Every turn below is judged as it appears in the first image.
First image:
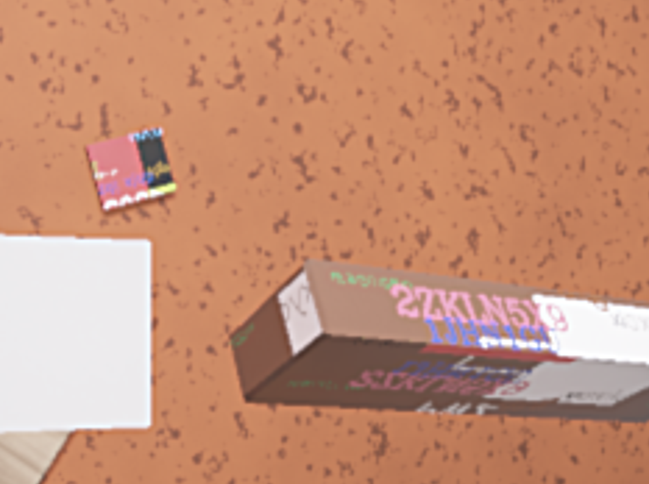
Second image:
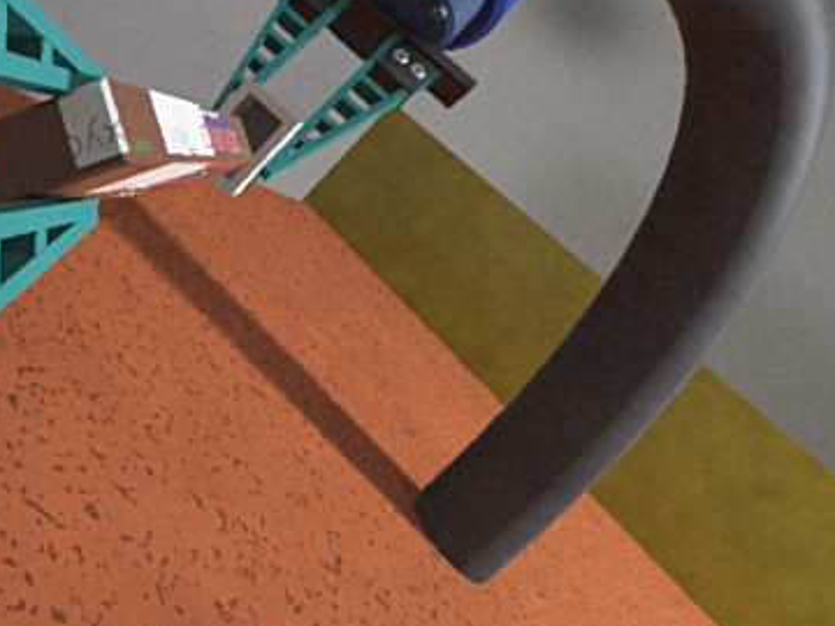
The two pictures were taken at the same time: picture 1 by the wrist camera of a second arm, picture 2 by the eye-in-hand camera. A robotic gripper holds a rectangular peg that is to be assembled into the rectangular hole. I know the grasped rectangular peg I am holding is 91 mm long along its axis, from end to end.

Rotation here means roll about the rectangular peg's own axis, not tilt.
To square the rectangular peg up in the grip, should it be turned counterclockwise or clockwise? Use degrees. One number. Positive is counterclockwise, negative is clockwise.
20
